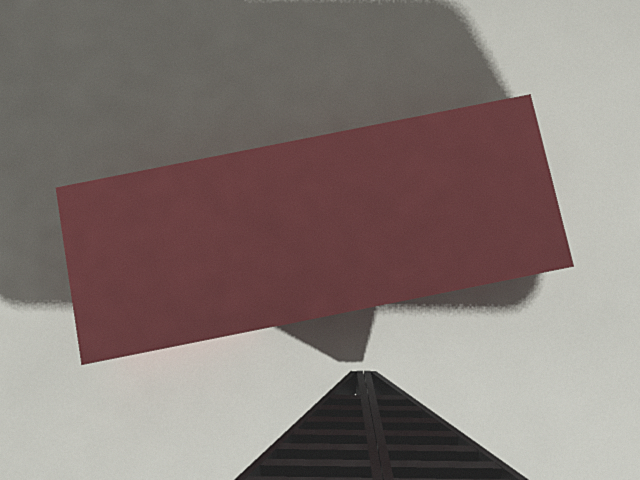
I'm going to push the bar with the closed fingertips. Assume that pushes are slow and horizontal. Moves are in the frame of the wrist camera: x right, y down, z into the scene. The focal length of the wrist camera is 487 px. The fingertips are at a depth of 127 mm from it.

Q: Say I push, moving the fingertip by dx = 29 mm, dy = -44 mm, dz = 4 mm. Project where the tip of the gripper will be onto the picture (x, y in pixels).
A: [470, 215]

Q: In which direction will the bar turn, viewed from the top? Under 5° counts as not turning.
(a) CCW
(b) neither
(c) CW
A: a
